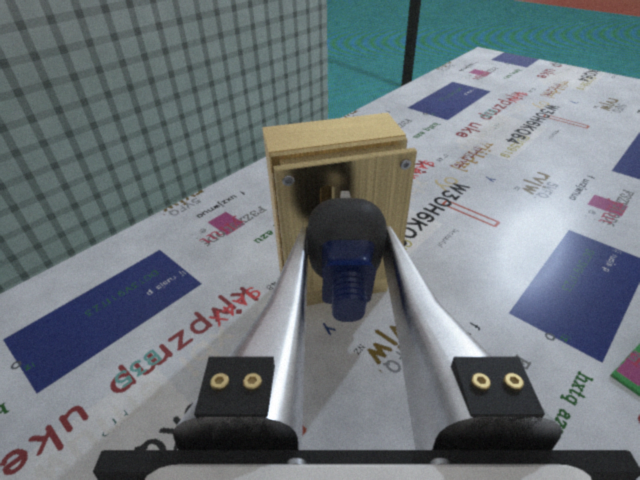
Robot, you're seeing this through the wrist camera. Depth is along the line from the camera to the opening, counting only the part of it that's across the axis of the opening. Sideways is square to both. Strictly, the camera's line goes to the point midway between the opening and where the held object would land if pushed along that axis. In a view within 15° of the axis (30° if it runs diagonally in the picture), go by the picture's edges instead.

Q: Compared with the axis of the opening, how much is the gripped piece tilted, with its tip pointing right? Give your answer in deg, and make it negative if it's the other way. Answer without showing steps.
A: 15.8
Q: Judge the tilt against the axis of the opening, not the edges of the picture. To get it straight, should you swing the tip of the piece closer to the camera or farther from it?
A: farther
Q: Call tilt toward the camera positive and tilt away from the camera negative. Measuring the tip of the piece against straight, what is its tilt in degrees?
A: +8.2°
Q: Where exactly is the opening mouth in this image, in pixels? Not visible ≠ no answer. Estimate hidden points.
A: (327, 203)
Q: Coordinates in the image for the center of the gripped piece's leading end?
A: (344, 201)
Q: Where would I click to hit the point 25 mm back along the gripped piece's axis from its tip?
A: (346, 244)
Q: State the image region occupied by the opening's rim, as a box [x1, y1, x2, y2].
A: [321, 186, 332, 219]
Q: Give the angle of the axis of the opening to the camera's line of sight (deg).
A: 37.6°
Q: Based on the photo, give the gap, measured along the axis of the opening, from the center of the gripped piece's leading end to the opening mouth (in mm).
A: 2.0 mm
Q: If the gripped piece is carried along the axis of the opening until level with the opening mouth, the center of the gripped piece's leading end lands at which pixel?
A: (343, 199)
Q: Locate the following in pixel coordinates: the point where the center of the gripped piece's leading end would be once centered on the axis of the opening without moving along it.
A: (328, 205)
